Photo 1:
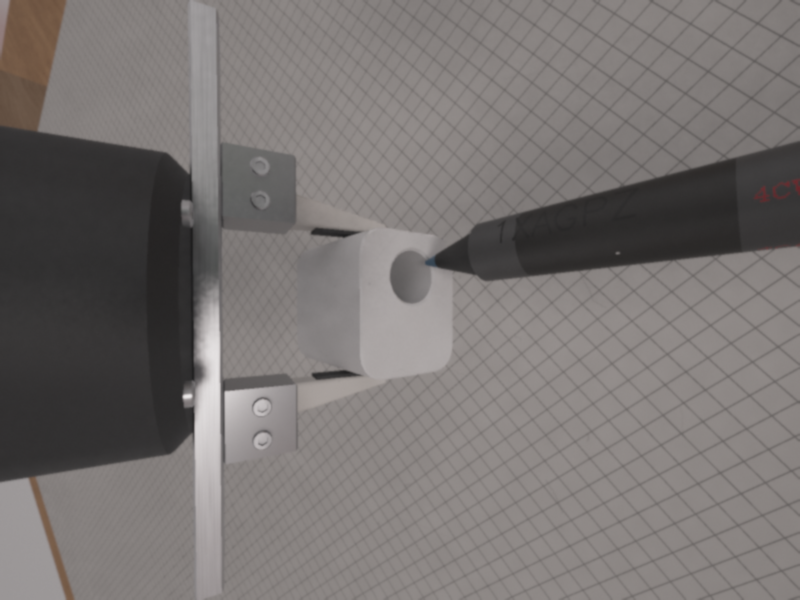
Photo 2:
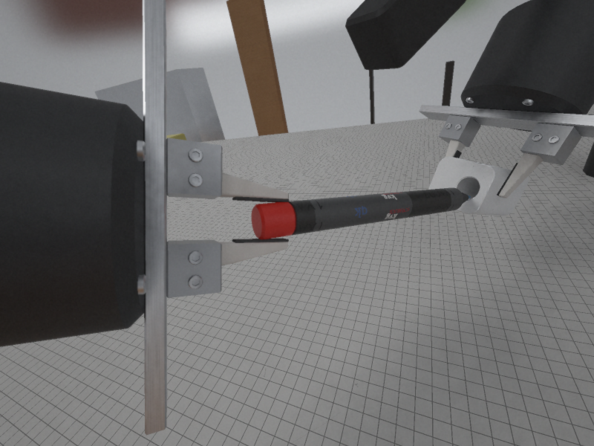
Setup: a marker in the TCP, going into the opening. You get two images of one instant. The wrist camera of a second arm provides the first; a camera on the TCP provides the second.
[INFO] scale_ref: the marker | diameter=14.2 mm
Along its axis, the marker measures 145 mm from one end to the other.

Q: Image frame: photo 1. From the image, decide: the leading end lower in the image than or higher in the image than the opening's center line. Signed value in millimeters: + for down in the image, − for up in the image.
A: -3.4

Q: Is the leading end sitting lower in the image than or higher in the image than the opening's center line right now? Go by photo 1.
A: Higher

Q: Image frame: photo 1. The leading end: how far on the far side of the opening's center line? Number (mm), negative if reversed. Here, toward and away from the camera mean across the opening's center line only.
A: +5.1

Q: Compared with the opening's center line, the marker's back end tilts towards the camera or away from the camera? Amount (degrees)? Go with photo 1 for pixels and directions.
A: 7° away

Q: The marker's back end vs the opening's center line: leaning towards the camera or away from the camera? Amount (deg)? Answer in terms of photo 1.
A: 7° away

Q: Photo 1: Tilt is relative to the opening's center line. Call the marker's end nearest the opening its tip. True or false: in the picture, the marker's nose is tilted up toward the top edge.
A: False

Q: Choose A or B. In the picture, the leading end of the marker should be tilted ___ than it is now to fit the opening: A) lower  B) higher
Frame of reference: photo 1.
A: B
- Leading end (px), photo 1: (426, 263)
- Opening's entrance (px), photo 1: (413, 277)
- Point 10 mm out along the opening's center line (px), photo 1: (438, 274)
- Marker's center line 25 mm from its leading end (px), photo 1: (506, 248)
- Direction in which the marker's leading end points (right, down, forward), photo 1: [-0.69, 0.04, 0.72]
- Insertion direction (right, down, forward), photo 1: [-0.61, -0.01, 0.79]
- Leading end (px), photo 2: (469, 197)
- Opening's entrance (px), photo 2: (467, 188)
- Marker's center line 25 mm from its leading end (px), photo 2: (445, 199)
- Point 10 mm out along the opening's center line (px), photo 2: (457, 187)
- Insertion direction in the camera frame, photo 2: [0.88, 0.00, 0.47]
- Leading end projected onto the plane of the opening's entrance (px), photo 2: (469, 197)
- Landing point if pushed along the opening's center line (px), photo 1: (425, 263)
